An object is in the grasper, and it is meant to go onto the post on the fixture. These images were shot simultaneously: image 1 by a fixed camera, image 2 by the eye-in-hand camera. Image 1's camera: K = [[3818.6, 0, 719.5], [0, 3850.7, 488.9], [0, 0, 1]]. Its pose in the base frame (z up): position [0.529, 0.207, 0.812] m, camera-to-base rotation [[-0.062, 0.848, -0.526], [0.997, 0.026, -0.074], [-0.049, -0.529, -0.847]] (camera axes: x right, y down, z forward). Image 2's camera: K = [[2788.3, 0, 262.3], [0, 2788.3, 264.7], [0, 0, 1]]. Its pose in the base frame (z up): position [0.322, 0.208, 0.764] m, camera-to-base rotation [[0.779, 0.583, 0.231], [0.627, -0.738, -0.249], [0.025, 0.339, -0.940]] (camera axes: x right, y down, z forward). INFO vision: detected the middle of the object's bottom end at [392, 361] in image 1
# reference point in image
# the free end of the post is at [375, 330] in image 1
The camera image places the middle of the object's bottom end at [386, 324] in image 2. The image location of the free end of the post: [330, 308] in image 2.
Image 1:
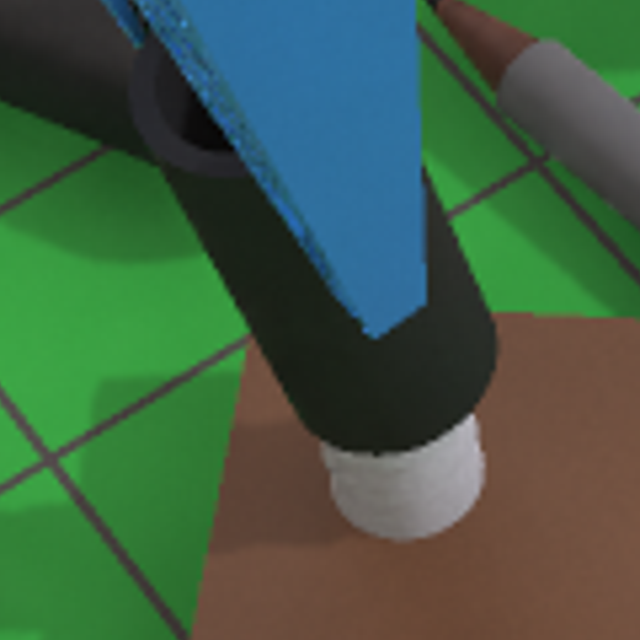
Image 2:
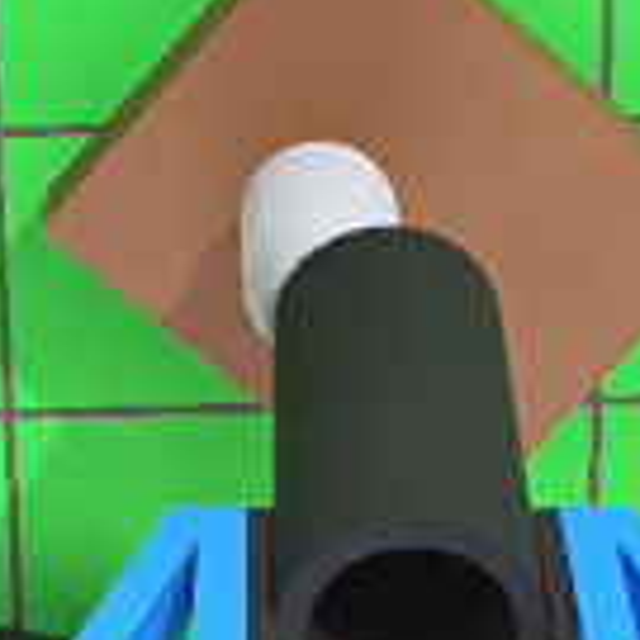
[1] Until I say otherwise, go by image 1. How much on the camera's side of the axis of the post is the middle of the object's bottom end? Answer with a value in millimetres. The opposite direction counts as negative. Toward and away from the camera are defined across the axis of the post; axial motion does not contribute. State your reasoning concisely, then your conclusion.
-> Image 1: leading end at [392, 361], post at [375, 330]
Image 2: leading end at [386, 324], post at [330, 308]
Let g be the gap along the axis, d the offset away from image 1's camera, and s the offset to the right in image 1
s ≈ 0.7 mm
In image 1 it looks -2.4 mm out along the axis: 0.58 g + 0.82 d = -2.4
In image 2 it looks 1.7 mm out along the axis: 0.36 g - 0.47 d - 0.81 s = 1.7
Solving: g = 1.3 mm, d = -3.8 mm
Final answer: 3.8

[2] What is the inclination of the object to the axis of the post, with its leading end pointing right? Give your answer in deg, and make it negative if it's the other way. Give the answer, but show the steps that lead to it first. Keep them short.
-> Leading end at [392, 361]
10 mm back along its center line: [356, 289]
If it were straight, that would be at [375, 281]
The difference has a component of 19.7 px left
At about 14.24 px/mm, that's 19.7 / 14.24 = 1.4 mm
Its rear end leans asin(1.4 / 10) = 8° that way, so its leading end points right
Final answer: 8
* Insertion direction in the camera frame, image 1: [0.05, 0.53, 0.85]
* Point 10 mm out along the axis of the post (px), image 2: [337, 361]
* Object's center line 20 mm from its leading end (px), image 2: [398, 478]
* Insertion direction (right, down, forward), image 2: [-0.02, -0.34, 0.94]
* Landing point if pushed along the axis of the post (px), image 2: [385, 318]
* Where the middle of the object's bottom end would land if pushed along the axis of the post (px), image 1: [394, 370]

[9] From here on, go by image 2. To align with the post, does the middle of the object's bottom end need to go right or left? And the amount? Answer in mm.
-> 3.6 mm left

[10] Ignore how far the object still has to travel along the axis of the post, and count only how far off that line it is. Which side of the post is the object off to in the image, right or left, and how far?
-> Right, 3.6 mm

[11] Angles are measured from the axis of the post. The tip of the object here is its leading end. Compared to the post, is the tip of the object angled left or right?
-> Right.

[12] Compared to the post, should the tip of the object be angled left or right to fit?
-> Left.
